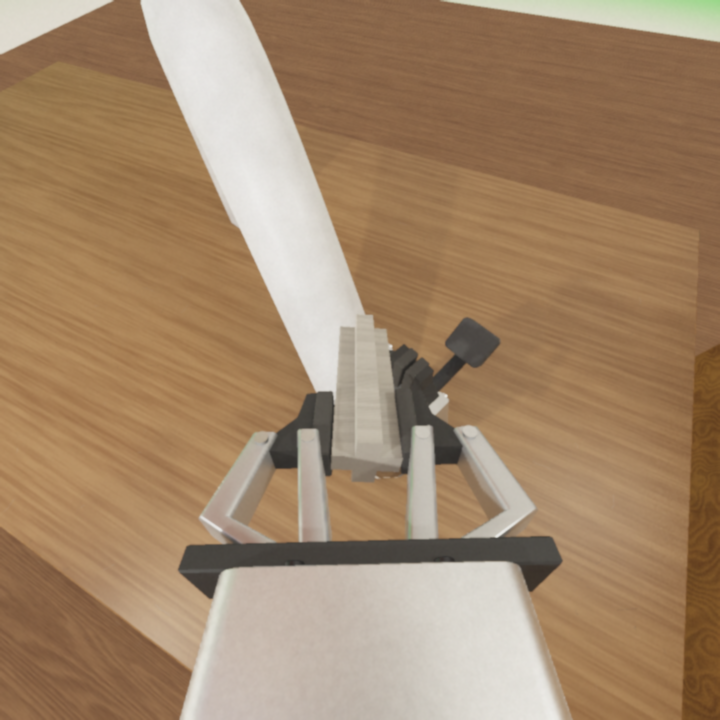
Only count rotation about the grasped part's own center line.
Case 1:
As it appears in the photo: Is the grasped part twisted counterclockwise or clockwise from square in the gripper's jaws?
clockwise
